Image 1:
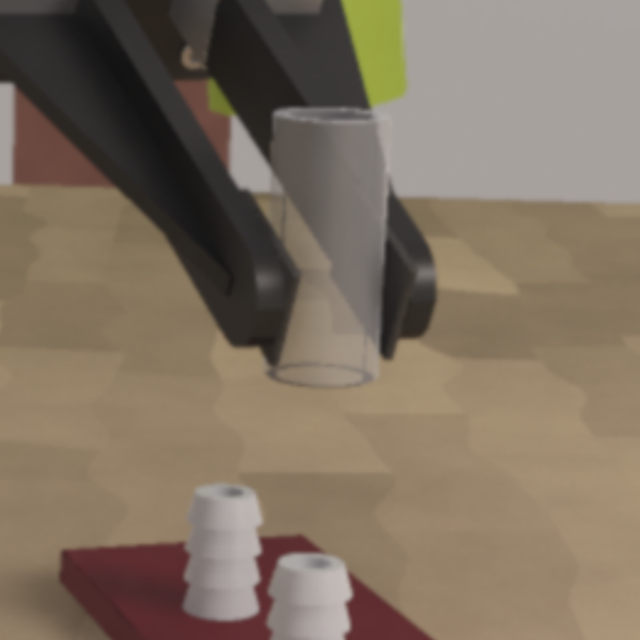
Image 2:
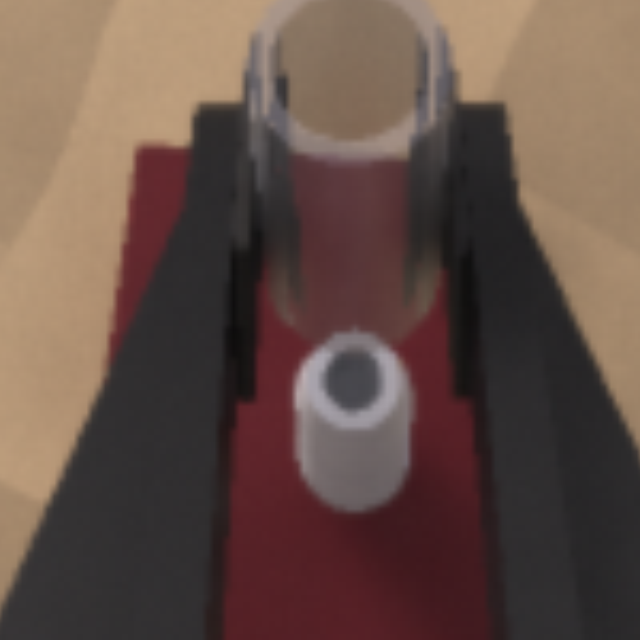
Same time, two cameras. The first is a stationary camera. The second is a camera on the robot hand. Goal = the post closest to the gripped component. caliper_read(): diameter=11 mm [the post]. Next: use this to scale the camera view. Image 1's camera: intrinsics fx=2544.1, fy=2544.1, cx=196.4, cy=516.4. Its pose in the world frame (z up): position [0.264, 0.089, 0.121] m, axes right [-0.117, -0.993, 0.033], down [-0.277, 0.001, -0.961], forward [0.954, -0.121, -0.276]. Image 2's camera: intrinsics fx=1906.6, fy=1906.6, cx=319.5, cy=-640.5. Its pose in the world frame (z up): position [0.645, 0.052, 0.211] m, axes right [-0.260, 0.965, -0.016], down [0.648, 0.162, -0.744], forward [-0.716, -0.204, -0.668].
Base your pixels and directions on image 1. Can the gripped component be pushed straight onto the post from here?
Yes. It's lined up and straight, so slide it straight on.
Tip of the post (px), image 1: (311,562)
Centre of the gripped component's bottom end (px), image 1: (320,375)
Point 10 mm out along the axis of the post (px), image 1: (314,489)
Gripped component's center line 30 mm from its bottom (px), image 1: (331,142)
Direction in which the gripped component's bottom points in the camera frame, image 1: [-0.03, 0.96, 0.28]
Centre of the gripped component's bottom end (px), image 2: (352,262)
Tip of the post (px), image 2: (353,379)
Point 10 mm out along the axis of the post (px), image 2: (352,336)
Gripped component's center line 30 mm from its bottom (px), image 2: (350,86)
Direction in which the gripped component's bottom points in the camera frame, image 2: [0.02, 0.74, 0.67]
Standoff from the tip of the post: 25.2 mm
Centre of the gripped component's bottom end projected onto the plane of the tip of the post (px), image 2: (353,379)
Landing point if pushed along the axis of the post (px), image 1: (311,562)
